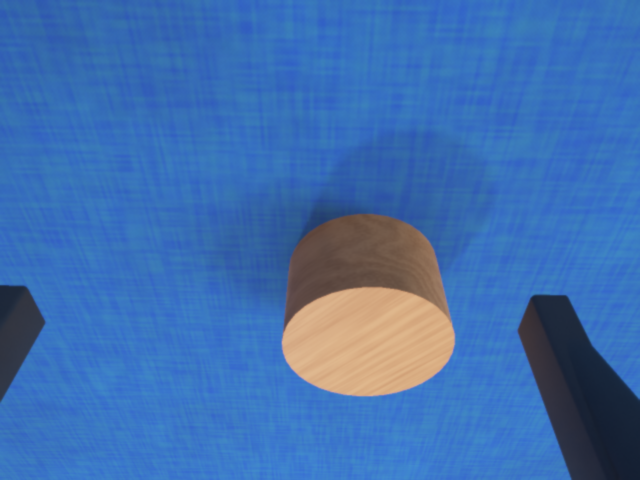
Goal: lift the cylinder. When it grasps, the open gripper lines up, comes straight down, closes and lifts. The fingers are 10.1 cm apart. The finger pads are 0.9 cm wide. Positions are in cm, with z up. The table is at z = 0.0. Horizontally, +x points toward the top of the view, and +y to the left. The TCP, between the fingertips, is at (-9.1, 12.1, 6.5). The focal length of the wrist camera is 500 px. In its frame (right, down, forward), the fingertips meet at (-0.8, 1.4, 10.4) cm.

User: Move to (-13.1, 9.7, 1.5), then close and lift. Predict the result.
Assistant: It's held firmly, and lifts cleanly.

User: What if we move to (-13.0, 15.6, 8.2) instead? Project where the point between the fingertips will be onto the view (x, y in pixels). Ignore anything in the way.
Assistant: (134, 475)

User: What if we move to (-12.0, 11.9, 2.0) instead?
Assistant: (302, 263)

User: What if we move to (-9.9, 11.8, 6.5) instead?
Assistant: (295, 336)

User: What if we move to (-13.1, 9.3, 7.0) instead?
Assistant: (398, 431)

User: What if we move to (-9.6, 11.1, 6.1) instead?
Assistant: (327, 314)

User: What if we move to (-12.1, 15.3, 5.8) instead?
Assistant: (165, 366)

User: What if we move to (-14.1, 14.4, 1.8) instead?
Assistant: (229, 305)

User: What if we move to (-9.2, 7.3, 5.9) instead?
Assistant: (501, 294)
